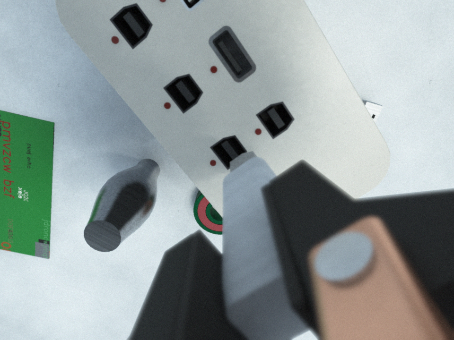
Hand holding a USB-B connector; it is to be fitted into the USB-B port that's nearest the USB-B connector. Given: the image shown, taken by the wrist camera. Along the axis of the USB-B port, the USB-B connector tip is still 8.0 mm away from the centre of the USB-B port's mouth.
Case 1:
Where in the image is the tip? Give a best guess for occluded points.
(248, 165)
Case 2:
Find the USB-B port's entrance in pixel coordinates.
(229, 151)
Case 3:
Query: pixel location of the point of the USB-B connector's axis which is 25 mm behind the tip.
(256, 207)
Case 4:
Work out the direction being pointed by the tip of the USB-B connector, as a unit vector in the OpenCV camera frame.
[-0.01, -0.39, 0.92]
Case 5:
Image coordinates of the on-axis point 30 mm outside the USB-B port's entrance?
(228, 192)
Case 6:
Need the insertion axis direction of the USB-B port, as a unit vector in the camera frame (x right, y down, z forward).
[0.02, -0.36, 0.93]
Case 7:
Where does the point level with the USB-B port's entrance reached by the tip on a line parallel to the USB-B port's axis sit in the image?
(246, 156)
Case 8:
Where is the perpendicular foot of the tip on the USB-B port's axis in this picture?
(229, 159)
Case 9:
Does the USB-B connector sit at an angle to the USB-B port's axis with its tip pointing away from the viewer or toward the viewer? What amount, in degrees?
1.7° toward
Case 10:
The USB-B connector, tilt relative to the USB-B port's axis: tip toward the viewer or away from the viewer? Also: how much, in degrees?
1.7° toward
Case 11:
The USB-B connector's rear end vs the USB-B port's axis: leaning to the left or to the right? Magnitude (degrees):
1.6° right
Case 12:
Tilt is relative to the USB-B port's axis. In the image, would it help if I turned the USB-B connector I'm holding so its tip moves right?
Yes
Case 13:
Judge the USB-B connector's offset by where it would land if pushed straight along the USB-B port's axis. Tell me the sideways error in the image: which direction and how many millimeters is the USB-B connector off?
Right, 5.3 mm
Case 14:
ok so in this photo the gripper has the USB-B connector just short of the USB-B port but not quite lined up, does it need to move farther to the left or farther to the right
farther to the left
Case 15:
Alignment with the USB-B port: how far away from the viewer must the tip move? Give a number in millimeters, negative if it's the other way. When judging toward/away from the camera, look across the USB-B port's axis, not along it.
-1.9
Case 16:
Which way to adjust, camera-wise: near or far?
Near.
